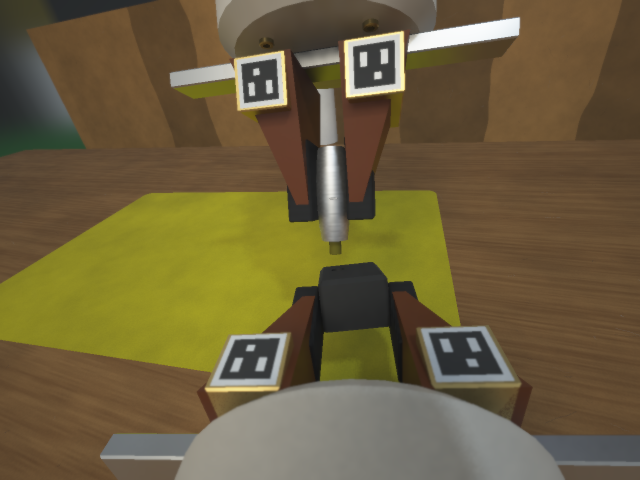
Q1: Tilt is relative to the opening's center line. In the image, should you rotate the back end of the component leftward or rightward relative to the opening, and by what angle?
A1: Leftward, 4°
